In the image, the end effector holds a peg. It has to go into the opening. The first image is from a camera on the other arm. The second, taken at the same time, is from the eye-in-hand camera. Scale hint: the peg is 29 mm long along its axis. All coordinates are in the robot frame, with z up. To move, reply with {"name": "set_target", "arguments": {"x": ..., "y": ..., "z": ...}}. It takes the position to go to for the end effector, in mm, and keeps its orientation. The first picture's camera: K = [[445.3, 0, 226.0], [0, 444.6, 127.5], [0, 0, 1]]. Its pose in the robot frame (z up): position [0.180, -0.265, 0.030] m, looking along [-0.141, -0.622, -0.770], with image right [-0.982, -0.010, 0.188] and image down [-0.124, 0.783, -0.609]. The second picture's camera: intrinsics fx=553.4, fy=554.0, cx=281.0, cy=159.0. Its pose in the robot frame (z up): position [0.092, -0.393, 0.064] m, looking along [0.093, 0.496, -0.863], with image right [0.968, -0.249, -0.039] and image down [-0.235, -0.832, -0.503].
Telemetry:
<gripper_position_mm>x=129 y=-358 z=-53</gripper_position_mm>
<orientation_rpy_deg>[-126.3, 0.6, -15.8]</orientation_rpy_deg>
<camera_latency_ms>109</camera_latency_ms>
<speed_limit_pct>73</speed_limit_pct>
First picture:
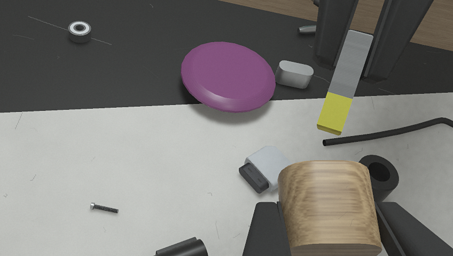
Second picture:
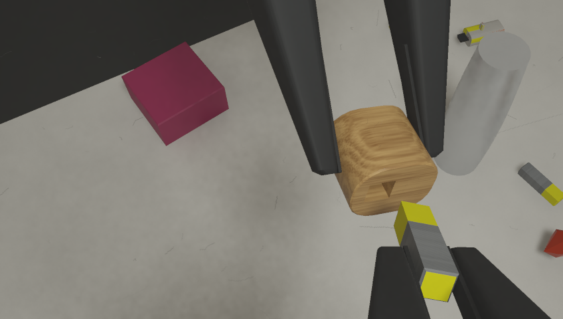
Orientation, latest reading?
[-126.3, 0.6, -15.8]
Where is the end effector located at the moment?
x=129 y=-358 z=-53
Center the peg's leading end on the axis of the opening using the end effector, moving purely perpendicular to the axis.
{"name": "set_target", "arguments": {"x": 126, "y": -359, "z": -57}}
